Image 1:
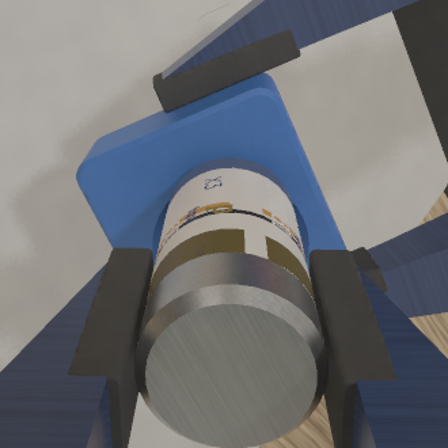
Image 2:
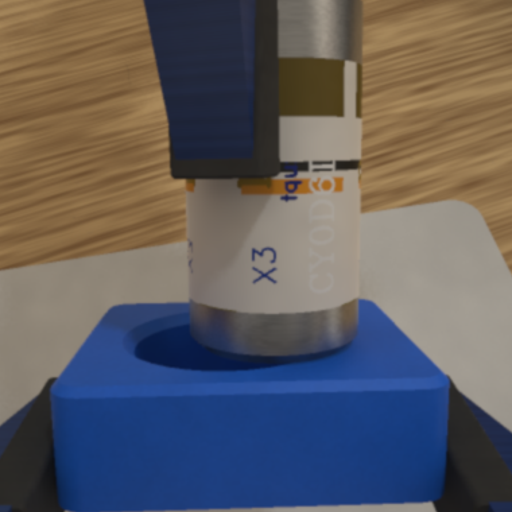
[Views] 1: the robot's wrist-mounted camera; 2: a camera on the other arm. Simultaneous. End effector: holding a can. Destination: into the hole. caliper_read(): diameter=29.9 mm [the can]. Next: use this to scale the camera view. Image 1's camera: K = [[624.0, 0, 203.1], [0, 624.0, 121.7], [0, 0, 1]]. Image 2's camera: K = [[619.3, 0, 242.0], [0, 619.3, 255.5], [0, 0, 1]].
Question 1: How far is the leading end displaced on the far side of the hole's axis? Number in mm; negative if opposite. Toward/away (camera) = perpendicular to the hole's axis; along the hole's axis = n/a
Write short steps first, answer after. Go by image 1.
Image 1: leading end at [230, 213], hole at [230, 247]
Image 2: leading end at [273, 339], hole at [227, 335]
Let g be the gap along the axis, d the offset away from image 1's camera, and s the offset to the right in image 1
s ≈ 0.0 mm
In image 1 it looks -8.0 mm out along the axis: 0.47 g + 0.88 d = -8.0
In image 2 it looks -0.9 mm out along the axis: 0.96 g + 0.12 d - 0.27 s = -0.9
Solving: g = 0.2 mm, d = -9.2 mm
Final answer: -9.2

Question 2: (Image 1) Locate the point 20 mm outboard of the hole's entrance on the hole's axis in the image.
[230, 291]

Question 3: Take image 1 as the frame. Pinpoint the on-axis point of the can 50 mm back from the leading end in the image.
[230, 343]

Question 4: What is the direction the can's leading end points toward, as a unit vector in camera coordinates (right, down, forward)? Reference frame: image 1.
[0.04, -0.29, 0.96]

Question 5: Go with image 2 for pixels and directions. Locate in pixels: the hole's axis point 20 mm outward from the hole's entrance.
[224, 228]

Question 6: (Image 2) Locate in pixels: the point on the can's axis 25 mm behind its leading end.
[272, 200]

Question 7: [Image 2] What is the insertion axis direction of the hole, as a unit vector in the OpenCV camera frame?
[0.02, 0.99, 0.17]

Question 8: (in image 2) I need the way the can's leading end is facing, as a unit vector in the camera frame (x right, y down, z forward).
[0.02, 0.99, 0.17]

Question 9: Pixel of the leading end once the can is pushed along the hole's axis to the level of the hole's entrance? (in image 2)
[273, 340]

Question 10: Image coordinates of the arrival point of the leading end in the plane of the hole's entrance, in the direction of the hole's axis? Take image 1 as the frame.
[230, 212]
